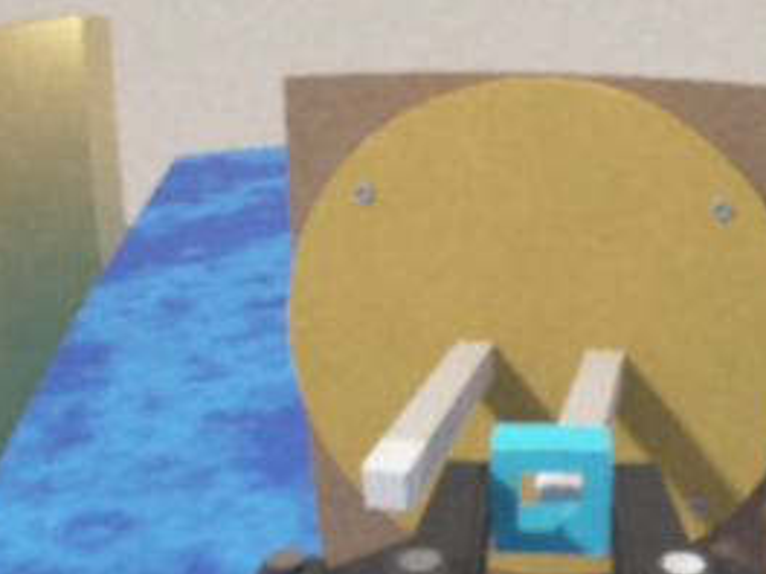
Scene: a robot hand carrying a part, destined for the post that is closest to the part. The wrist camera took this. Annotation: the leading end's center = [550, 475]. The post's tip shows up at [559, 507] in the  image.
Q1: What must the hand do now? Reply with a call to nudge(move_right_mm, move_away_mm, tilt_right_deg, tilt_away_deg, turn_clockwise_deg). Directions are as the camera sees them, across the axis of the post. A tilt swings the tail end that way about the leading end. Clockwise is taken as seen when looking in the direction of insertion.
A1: nudge(2.8, 8.6, -9, 3, 0)
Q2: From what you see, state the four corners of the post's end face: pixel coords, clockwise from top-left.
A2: [538, 486], [581, 490], [580, 528], [537, 523]
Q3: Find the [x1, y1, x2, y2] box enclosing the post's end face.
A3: [537, 486, 581, 528]
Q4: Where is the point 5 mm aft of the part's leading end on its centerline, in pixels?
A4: [550, 491]
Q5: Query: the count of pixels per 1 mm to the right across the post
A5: 6.4
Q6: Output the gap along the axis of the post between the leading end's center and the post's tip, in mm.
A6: 6.9
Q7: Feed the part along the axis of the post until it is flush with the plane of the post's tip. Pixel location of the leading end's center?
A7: [558, 455]
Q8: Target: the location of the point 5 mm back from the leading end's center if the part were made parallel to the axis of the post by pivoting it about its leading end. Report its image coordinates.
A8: [544, 491]
